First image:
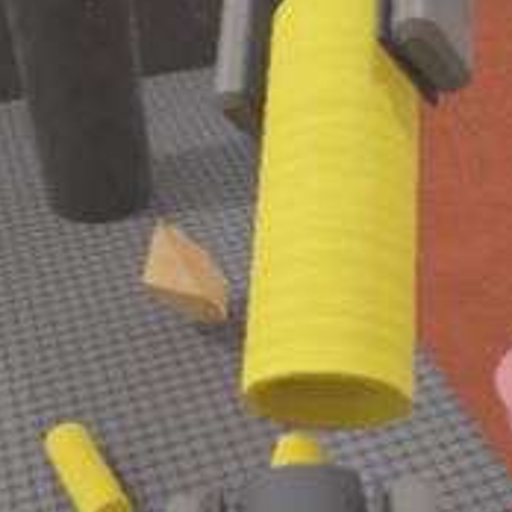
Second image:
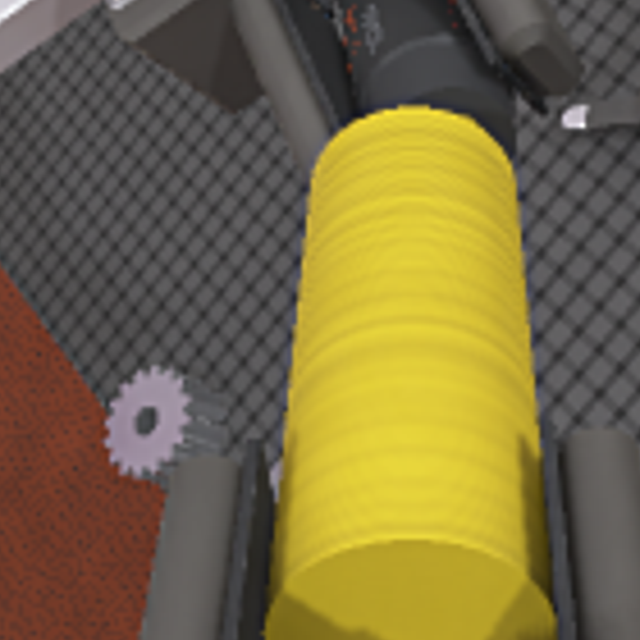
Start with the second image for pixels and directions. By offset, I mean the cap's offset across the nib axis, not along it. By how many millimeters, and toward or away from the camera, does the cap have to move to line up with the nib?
1.3 mm away from the camera.

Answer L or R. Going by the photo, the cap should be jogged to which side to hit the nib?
R

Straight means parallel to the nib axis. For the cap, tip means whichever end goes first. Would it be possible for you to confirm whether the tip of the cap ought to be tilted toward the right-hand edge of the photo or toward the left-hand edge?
It ought to be tilted toward the left-hand edge.

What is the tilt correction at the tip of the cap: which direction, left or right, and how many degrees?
Left, 7°
